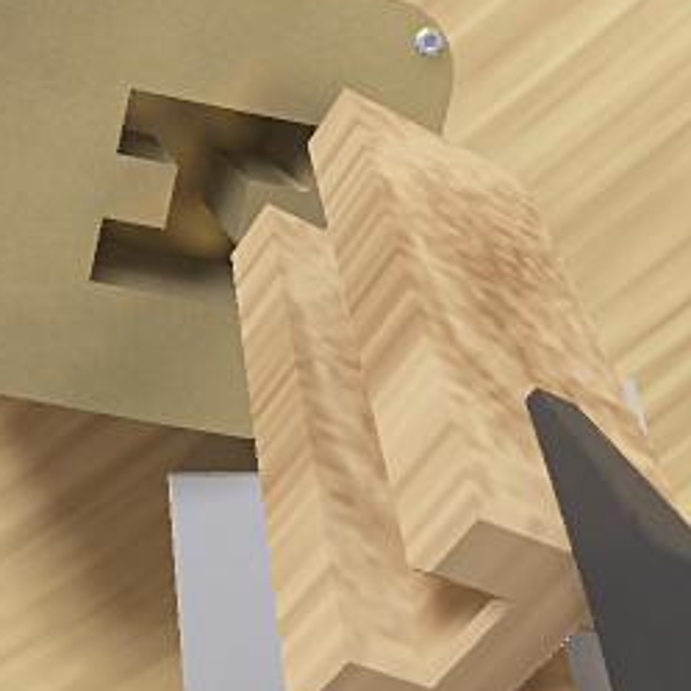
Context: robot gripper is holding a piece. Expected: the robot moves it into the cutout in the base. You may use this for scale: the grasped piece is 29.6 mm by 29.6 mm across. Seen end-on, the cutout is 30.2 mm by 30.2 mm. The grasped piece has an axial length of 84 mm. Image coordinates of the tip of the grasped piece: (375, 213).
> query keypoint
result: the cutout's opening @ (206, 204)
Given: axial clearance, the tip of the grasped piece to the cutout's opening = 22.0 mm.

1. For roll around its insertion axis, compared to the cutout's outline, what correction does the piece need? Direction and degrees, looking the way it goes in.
Counterclockwise 16.1°

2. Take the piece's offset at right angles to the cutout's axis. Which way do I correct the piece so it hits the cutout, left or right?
left

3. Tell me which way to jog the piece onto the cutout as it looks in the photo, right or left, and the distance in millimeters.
Left, 20.9 millimeters

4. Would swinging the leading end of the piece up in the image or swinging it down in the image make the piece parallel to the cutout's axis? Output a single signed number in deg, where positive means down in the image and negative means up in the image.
20.2

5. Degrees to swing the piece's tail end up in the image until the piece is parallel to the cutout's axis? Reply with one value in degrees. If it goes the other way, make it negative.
20.2

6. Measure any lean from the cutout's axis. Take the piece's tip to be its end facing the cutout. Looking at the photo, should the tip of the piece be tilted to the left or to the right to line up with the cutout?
To the left.

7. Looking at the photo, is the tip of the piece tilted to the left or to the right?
To the right.

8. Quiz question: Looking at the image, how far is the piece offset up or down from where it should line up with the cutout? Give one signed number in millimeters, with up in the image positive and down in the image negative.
+2.0 mm
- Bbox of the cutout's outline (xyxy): [93, 88, 318, 315]
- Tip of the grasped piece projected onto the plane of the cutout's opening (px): (341, 188)
